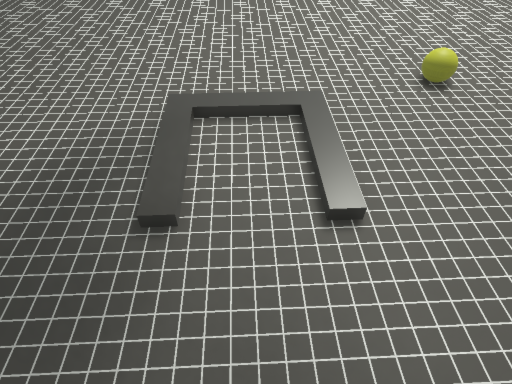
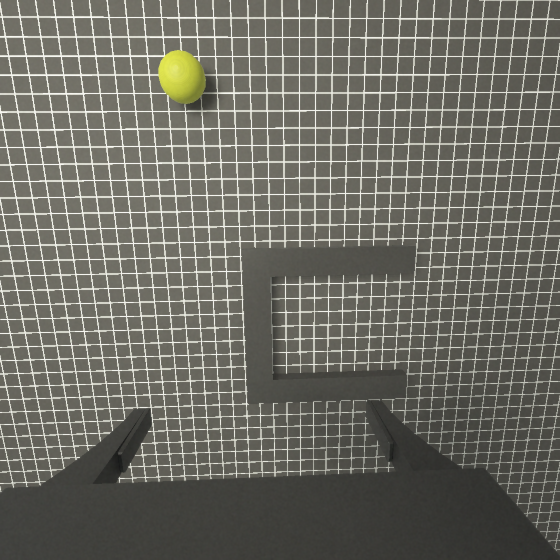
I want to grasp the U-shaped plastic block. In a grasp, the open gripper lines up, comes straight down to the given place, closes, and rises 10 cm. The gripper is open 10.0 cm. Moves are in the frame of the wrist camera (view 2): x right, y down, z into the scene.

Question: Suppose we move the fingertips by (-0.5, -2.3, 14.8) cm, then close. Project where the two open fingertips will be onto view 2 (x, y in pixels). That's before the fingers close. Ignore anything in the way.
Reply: (210, 322) and (317, 320)

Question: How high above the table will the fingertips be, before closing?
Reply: 0.6 cm

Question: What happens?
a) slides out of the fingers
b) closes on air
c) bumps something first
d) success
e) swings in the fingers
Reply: d
